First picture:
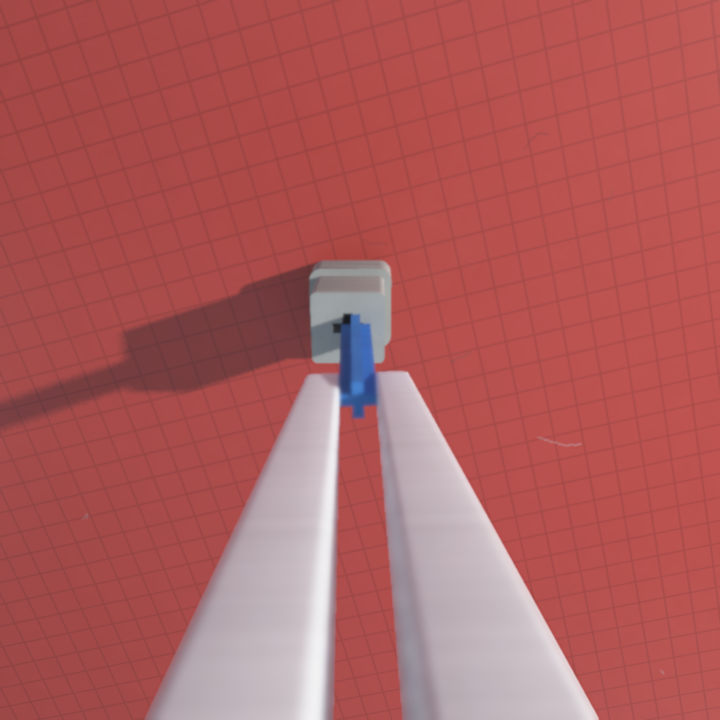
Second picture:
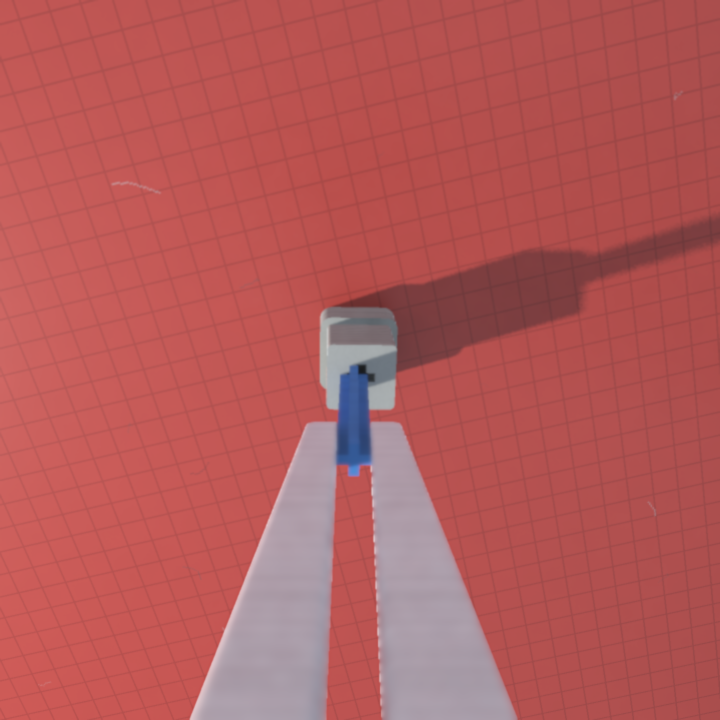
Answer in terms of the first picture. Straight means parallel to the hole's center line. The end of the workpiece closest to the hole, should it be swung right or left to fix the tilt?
It should be swung right.
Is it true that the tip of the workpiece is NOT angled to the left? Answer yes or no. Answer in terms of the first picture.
no
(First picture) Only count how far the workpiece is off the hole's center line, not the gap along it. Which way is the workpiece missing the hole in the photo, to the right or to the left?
It's missing it to the right.
